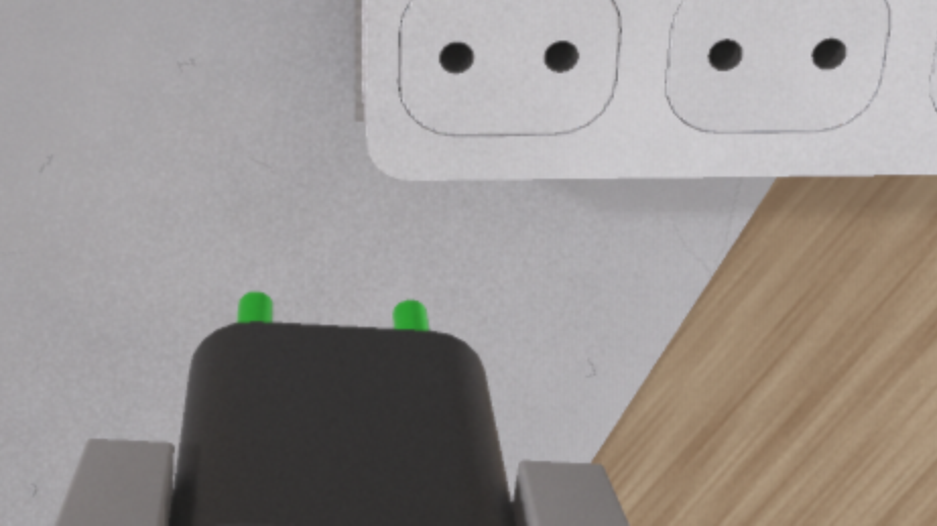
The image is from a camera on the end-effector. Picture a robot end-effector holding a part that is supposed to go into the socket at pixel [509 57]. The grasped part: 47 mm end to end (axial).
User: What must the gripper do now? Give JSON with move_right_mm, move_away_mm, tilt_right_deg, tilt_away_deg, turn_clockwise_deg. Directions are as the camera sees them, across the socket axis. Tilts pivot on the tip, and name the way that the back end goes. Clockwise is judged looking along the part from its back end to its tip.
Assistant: {"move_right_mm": 32.3, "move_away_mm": 8.1, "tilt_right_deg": 0, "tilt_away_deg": 0, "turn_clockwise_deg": -5}
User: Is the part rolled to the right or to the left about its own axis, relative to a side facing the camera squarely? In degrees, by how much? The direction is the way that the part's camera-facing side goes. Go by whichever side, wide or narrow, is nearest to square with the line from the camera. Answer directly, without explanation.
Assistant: Right, 6 degrees
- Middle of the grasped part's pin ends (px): x=332, y=307
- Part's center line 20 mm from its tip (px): x=336, y=418
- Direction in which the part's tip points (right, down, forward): [-0.02, -0.36, 0.93]
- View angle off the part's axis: 36 degrees
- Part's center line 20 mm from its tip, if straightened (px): x=336, y=417
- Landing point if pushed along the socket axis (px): x=325, y=51
